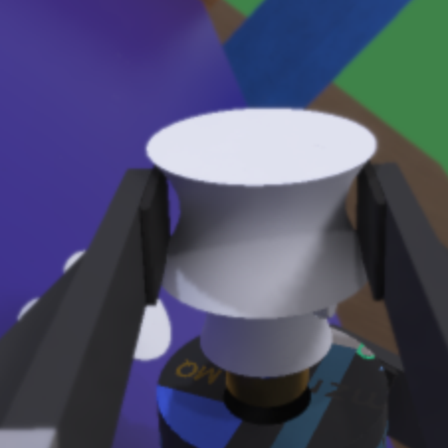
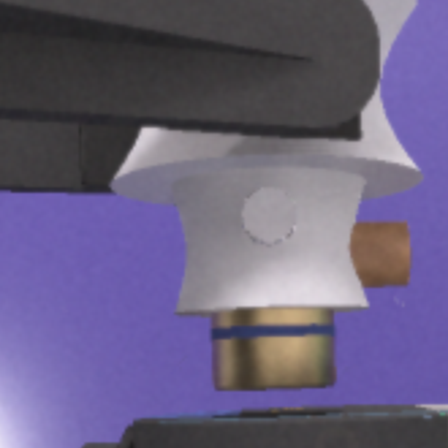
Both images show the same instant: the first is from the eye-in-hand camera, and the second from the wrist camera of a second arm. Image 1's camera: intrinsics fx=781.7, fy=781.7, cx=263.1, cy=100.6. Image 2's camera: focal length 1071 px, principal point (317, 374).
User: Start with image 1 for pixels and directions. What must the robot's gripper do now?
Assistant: It's lined up and straight, so slide it straight in.
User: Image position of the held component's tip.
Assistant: (267, 381)
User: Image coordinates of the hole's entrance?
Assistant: (267, 395)
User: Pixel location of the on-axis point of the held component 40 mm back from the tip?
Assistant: (262, 180)
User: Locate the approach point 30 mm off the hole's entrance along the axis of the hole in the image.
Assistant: (264, 249)
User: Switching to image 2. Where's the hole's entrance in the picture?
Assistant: (277, 414)
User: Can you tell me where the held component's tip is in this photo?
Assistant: (274, 388)
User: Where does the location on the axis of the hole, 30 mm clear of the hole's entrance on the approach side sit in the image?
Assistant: (268, 172)
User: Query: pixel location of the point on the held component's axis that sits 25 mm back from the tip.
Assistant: (267, 186)
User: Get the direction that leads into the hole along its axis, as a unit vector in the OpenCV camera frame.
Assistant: [0.03, 1.00, 0.01]
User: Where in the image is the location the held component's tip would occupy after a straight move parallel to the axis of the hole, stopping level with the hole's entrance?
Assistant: (275, 414)
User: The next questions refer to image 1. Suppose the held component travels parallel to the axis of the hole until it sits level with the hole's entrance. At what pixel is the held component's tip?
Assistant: (267, 396)
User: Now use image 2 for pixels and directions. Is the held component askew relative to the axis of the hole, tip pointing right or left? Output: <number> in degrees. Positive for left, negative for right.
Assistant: 0.0
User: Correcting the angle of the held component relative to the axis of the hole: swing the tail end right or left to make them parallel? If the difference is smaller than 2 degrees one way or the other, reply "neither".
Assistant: neither
